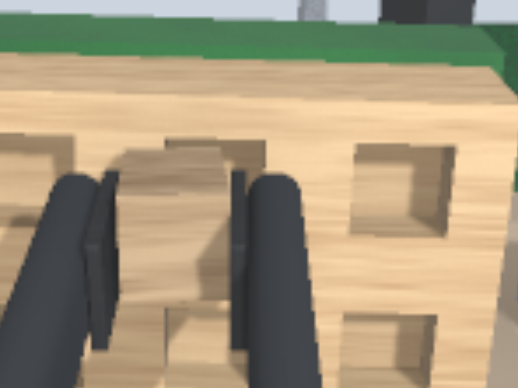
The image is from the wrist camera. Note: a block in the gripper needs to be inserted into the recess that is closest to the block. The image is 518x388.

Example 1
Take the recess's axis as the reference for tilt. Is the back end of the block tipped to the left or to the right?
right
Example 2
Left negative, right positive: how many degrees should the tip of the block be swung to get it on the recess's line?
3°
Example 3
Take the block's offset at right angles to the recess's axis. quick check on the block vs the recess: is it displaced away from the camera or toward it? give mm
away from the camera, 1.0 mm
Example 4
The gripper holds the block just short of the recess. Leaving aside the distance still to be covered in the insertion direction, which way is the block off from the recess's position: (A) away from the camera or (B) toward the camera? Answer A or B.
A
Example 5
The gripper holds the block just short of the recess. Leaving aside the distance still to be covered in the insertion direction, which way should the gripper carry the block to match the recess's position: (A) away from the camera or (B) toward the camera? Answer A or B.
B
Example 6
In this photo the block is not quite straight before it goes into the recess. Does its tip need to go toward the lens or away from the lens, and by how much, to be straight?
Toward the lens, 6°
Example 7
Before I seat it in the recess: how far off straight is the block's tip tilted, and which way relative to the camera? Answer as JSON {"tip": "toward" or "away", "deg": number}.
{"tip": "away", "deg": 6}
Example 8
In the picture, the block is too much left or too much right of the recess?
Too much left
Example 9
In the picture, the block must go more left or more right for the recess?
More right
